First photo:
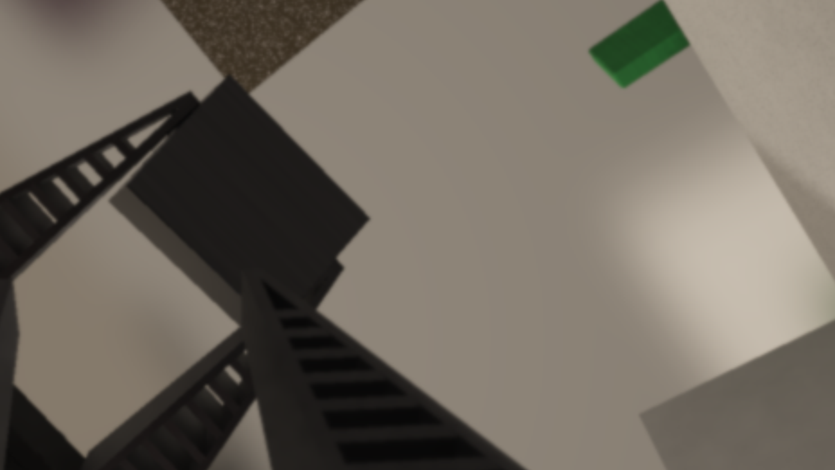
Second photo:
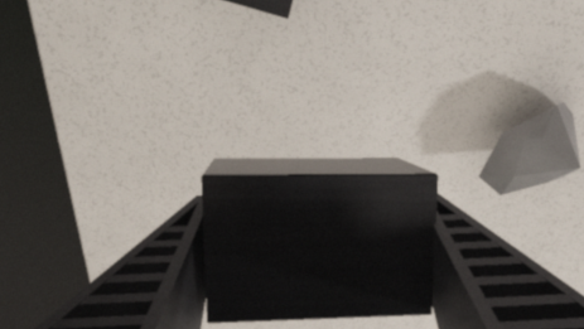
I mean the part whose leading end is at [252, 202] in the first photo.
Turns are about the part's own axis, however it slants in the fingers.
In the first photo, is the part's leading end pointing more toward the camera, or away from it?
toward

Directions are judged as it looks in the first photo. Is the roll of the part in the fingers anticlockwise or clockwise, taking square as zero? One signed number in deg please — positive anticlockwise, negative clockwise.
5

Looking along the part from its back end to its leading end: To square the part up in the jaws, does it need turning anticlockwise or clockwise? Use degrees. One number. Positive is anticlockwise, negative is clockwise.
5

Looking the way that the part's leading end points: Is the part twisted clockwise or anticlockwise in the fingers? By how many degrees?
5° clockwise
